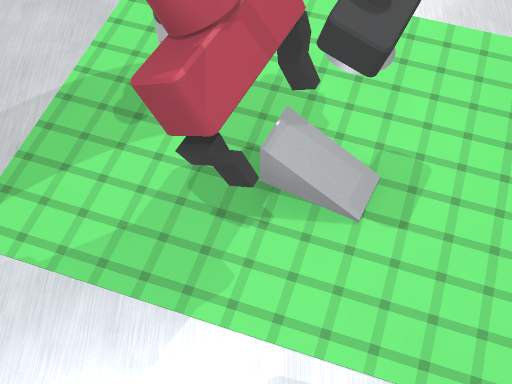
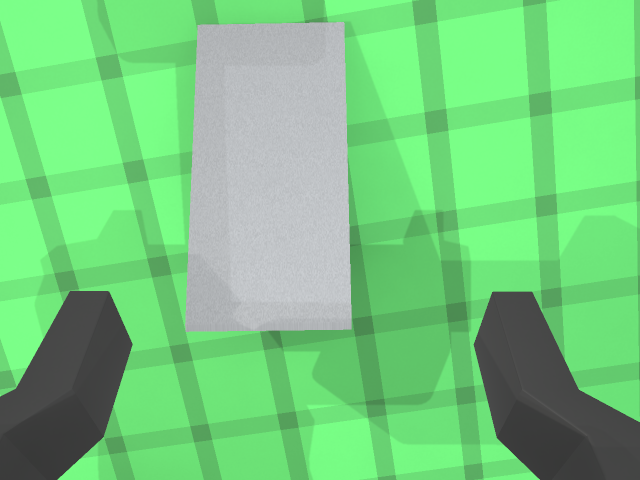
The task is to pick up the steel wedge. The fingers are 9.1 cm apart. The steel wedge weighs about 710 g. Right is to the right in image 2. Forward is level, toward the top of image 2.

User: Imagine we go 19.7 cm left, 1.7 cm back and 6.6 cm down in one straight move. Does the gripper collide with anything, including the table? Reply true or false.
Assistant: true
